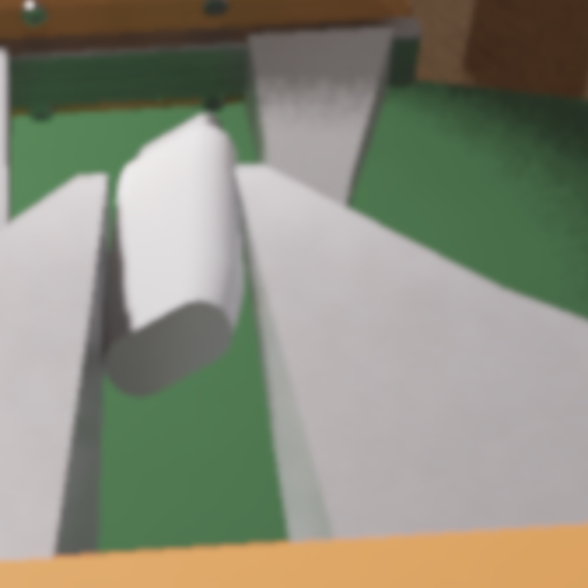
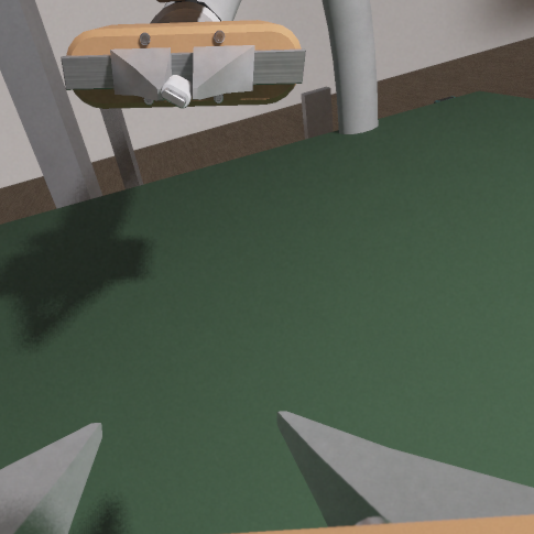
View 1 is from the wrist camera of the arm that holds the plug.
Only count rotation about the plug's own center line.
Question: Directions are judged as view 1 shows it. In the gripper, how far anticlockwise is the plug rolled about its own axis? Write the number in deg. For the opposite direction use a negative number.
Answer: 28
